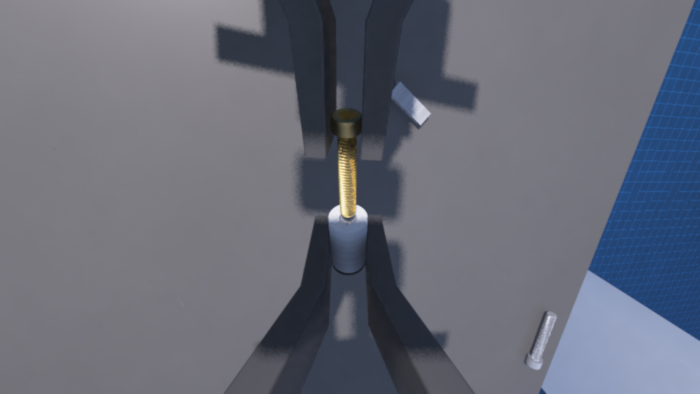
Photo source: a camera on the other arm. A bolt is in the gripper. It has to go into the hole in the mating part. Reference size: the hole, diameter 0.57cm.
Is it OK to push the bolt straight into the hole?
Yes. It's lined up and straight, so slide it straight in.
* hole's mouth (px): (348, 217)
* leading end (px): (347, 212)
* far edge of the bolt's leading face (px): (347, 206)
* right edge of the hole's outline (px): (357, 217)
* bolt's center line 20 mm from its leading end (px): (347, 160)
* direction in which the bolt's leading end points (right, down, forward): [0.00, 0.71, 0.70]
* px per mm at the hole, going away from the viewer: 2.4
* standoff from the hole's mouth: 0.003 m
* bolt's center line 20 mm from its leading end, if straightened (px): (347, 160)
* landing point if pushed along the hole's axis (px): (348, 217)
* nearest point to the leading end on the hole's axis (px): (347, 212)
